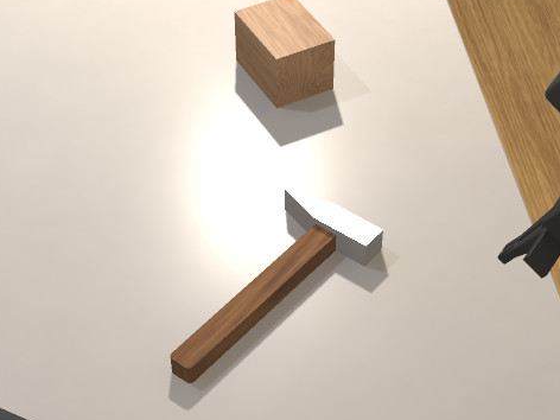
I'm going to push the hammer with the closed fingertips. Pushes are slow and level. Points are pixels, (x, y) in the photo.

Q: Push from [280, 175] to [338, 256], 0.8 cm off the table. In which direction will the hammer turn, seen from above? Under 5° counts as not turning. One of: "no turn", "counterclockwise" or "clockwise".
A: counterclockwise
